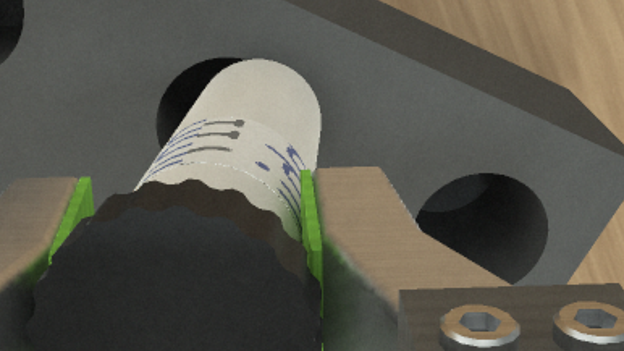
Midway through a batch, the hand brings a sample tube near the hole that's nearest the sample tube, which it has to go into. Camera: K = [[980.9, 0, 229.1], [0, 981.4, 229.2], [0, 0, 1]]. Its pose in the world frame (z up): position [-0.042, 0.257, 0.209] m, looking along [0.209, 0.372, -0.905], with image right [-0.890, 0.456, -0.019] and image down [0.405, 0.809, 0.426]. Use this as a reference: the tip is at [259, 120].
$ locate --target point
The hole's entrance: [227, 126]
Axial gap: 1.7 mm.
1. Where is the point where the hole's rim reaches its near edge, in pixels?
[227, 57]

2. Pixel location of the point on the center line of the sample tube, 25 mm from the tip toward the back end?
[243, 159]

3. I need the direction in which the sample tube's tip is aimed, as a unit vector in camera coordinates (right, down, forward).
[0.12, -0.34, 0.93]

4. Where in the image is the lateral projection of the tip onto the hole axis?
[226, 130]

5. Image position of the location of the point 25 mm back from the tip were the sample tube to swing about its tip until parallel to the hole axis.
[260, 174]

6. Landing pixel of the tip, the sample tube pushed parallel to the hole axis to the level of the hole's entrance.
[258, 117]

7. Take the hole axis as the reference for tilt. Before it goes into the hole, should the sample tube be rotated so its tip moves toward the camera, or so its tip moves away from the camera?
It should be rotated so its tip moves toward the camera.

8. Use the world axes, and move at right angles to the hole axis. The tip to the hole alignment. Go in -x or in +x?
+x

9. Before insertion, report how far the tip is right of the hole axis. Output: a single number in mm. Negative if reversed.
5.5

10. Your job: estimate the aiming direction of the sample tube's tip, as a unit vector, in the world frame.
[-0.05, 0.13, -0.99]

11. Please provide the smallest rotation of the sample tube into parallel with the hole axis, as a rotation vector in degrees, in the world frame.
[-7, -3, 0]

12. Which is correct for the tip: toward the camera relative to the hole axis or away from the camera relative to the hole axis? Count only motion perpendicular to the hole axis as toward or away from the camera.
toward

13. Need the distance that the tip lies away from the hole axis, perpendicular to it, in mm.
5.8
